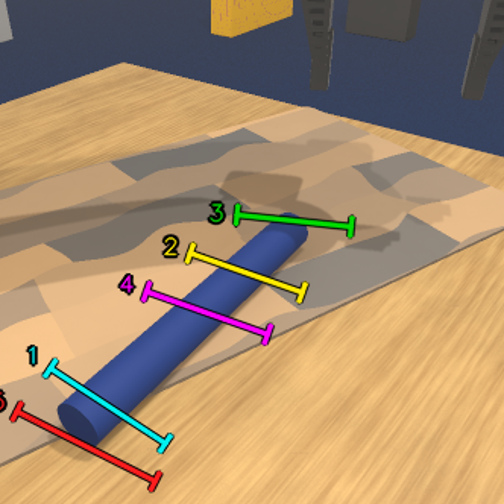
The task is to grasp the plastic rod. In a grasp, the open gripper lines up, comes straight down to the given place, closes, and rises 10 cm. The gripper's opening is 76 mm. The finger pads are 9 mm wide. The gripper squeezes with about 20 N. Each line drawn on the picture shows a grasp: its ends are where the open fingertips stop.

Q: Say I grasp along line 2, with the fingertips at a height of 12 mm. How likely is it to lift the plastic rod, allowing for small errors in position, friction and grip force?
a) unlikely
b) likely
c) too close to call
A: b
